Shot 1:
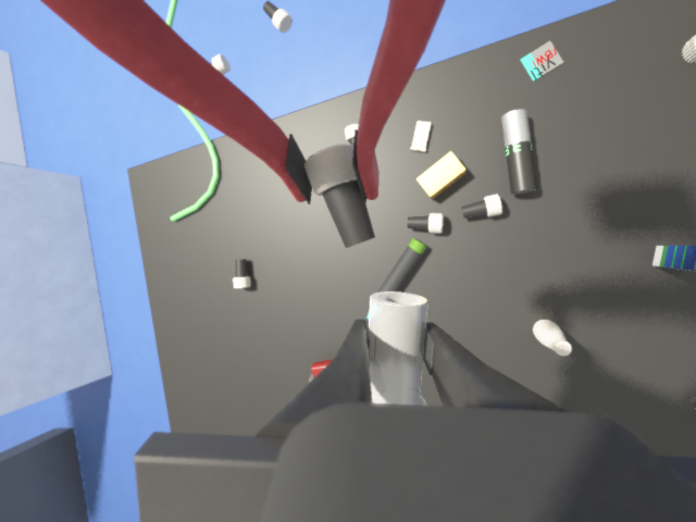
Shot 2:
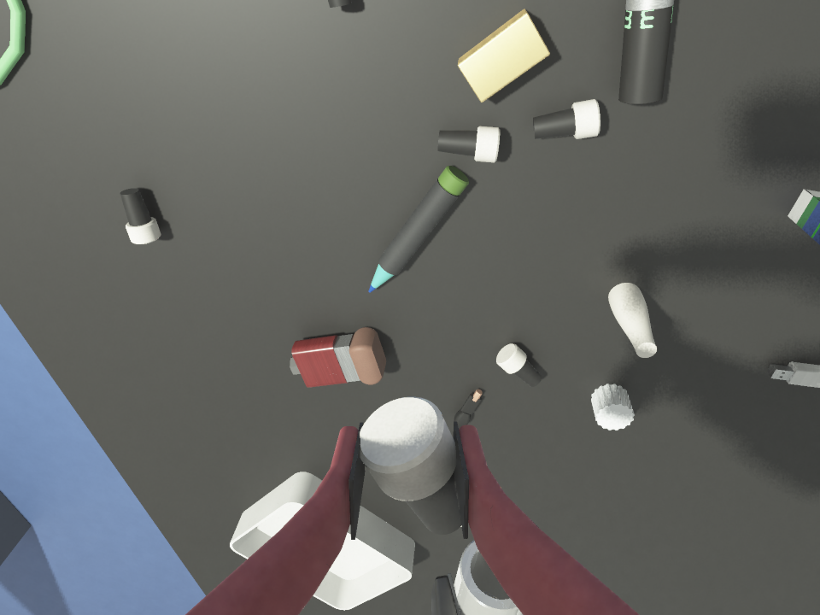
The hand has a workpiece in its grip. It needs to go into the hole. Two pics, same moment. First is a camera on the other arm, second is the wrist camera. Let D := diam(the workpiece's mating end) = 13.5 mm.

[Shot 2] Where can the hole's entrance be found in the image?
(497, 570)
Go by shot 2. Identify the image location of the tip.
(444, 512)
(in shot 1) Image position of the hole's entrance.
(399, 297)
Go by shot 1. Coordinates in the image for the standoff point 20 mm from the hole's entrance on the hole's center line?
(403, 238)
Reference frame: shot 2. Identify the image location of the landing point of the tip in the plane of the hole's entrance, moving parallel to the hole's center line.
(437, 548)
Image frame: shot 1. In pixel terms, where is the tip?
(360, 242)
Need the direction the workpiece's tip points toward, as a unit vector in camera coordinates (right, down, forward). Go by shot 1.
[0.34, 0.94, 0.05]
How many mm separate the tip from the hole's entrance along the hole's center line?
17.3 mm
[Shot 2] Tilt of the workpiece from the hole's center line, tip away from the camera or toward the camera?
away
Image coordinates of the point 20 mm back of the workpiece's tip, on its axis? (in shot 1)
(341, 189)
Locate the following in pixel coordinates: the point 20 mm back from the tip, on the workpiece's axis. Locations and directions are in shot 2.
(418, 465)
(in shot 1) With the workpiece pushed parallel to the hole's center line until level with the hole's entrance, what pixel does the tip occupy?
(357, 290)
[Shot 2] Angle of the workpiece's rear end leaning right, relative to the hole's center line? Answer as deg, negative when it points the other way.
-22
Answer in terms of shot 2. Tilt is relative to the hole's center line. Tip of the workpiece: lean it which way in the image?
Left
